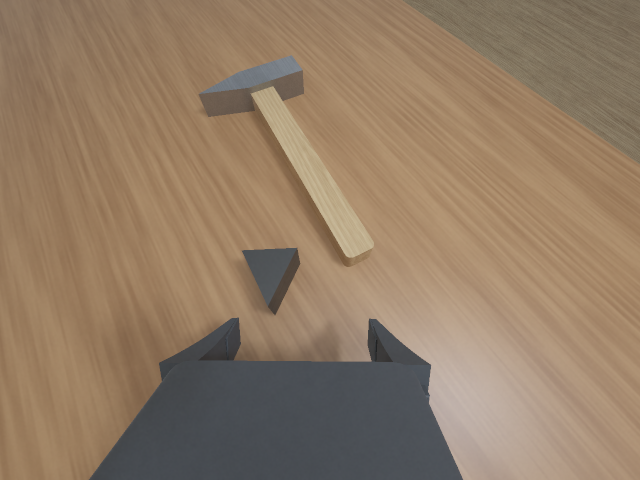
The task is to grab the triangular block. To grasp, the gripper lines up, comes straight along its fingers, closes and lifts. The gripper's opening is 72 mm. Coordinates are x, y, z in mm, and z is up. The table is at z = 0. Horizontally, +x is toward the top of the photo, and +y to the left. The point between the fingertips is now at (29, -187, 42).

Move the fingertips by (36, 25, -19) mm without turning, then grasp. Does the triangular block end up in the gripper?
Yes.
